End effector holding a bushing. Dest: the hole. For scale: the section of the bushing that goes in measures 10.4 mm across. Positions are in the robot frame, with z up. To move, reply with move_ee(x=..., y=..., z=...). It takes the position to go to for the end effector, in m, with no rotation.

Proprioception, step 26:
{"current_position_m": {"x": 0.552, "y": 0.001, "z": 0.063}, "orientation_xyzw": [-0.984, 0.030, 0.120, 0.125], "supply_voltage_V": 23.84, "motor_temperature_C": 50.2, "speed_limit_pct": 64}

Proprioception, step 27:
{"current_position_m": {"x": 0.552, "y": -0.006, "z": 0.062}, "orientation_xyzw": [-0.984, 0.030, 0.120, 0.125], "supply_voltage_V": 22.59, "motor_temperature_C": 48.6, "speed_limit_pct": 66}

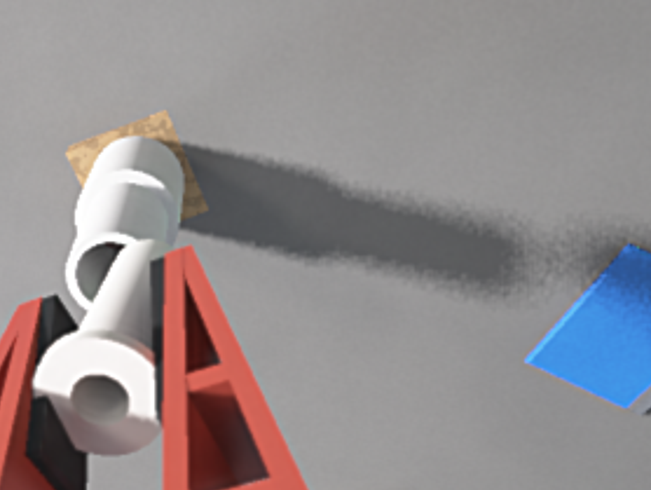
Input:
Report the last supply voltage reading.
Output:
22.59 V

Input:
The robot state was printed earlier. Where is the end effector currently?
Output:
{"x": 0.552, "y": -0.006, "z": 0.062}

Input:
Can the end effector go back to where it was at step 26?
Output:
move_ee(x=0.552, y=0.001, z=0.063)
